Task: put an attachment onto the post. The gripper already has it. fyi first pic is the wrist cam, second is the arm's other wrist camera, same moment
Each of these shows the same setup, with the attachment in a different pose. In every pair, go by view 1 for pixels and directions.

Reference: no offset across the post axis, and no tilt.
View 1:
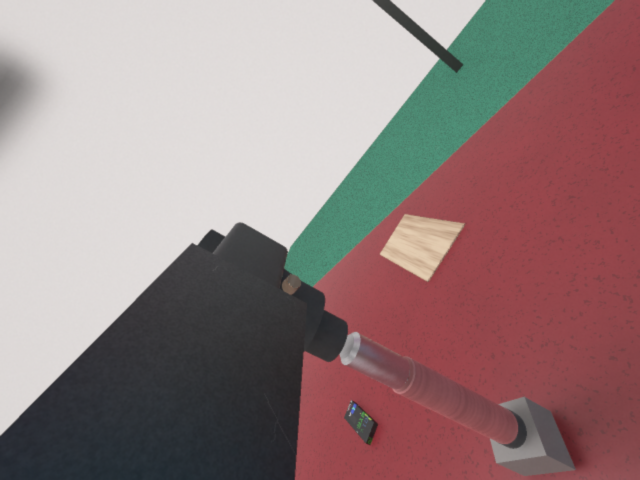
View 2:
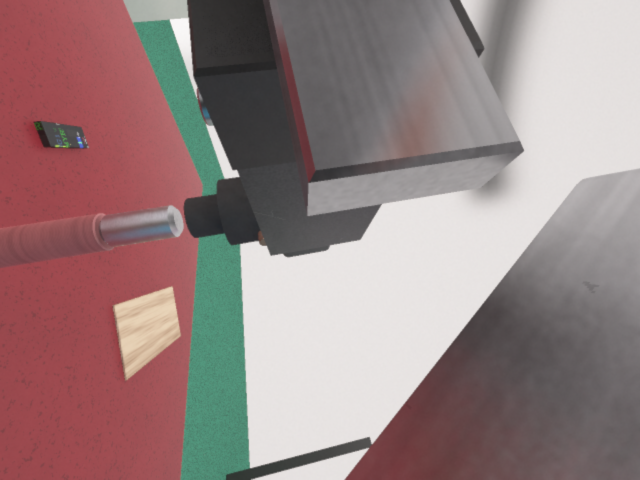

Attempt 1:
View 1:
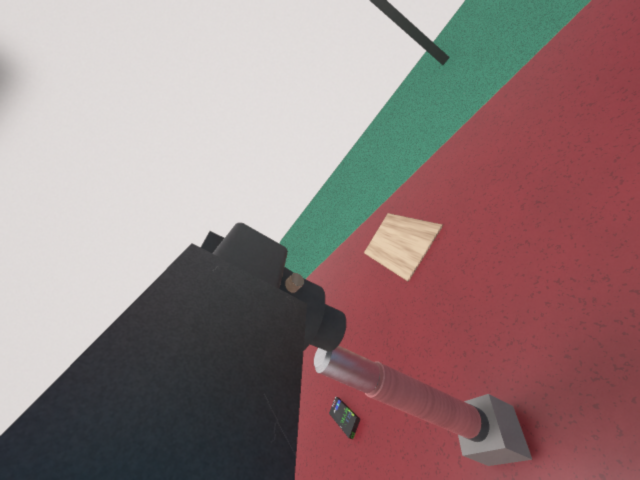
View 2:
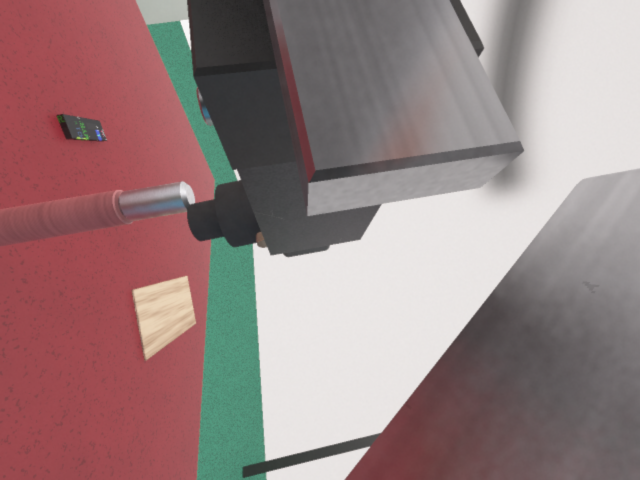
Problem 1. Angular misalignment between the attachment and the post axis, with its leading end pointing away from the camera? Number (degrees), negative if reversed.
4
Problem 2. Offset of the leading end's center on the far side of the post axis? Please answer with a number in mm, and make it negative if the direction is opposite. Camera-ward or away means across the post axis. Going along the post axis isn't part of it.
-6.7
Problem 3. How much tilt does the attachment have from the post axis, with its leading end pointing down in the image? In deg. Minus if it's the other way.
-3
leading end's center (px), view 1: (334,330)
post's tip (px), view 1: (320,355)

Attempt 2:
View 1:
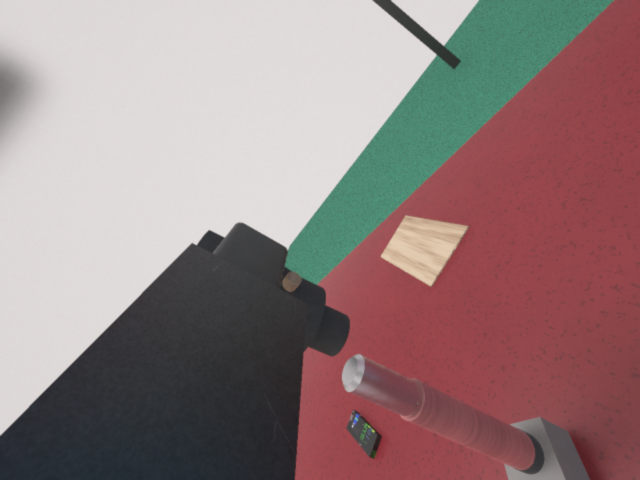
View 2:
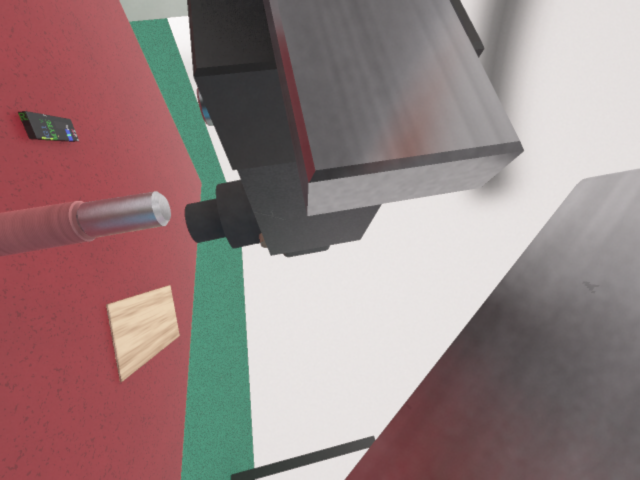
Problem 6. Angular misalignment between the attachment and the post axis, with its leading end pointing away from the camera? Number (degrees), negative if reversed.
0
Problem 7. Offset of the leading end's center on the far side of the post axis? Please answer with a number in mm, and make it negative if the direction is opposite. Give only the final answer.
9.2
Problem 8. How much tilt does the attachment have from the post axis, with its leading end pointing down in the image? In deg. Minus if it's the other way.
-2
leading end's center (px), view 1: (338,335)
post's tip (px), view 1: (349,370)

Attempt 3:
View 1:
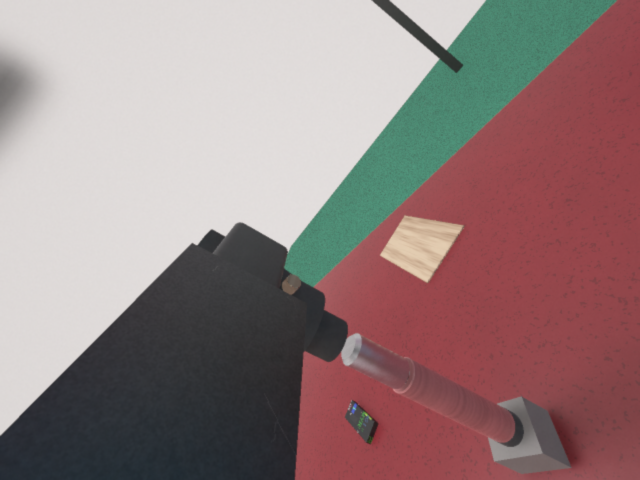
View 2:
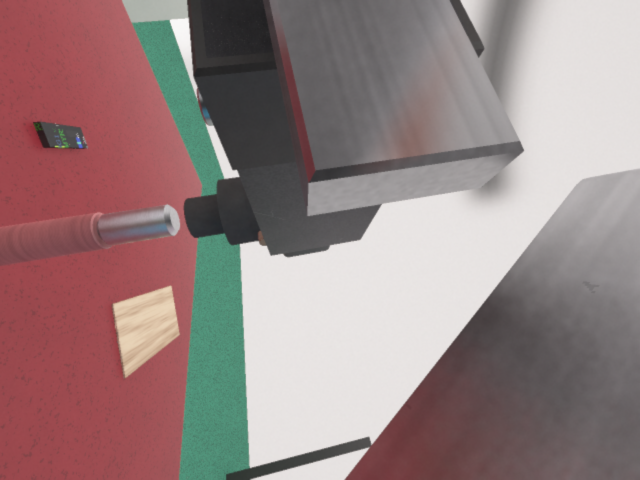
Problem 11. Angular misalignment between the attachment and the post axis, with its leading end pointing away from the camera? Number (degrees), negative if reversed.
0
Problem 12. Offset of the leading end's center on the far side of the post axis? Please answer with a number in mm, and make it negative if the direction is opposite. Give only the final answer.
-3.3
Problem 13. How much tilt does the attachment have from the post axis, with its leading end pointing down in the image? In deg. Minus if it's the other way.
0
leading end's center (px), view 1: (336,340)
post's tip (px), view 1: (348,347)

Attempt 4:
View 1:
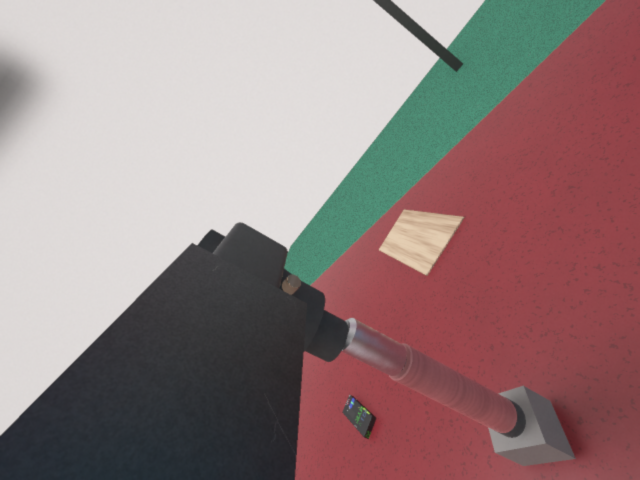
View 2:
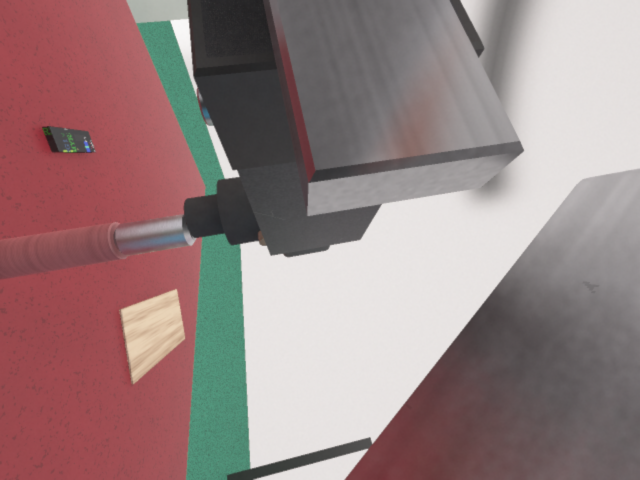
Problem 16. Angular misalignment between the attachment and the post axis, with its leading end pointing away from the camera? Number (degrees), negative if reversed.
0
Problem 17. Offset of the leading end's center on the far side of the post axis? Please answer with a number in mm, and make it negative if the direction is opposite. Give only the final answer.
2.2
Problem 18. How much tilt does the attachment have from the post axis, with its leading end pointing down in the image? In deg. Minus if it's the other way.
0
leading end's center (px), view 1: (336,340)
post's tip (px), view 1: (342,331)
